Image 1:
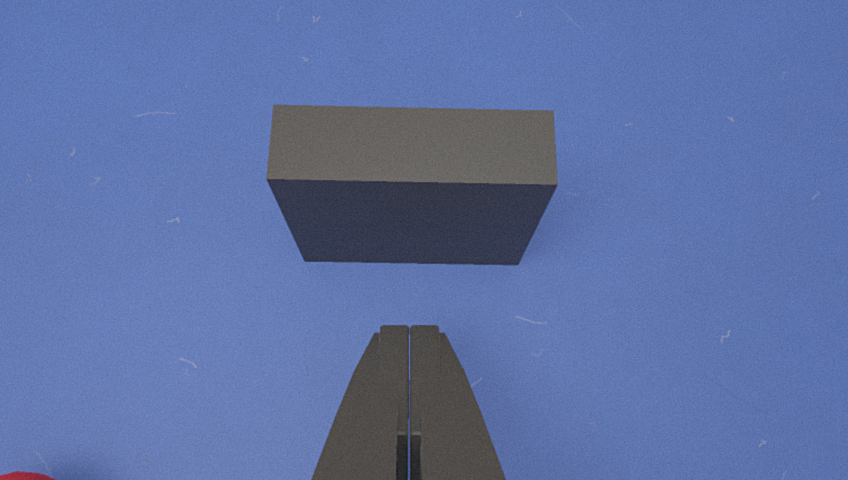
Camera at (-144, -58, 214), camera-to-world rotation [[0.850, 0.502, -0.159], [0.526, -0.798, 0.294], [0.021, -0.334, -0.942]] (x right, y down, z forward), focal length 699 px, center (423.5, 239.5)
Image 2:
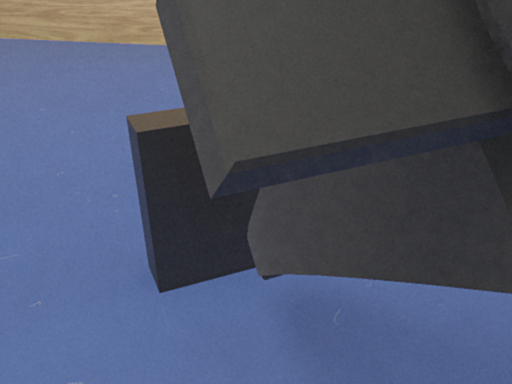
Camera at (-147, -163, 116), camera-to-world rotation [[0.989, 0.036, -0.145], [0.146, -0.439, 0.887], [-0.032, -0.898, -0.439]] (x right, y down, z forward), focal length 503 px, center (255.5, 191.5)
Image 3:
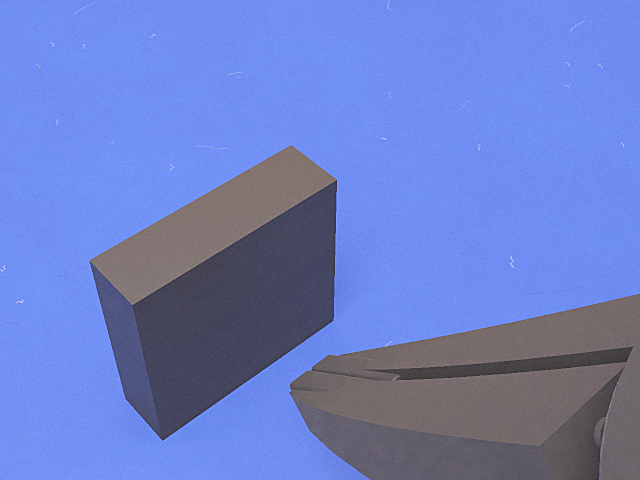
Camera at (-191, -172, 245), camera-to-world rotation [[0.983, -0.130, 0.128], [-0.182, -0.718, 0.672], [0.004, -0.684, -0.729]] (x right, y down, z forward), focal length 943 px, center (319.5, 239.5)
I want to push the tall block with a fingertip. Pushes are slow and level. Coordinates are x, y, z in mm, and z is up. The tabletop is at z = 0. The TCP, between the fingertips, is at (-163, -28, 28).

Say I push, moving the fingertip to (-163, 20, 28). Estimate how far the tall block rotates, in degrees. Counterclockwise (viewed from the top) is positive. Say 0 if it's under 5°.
20

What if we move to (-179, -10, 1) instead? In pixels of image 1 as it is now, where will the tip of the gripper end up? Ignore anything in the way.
(397, 289)

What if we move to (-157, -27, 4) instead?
(427, 371)

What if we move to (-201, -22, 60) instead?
(285, 216)
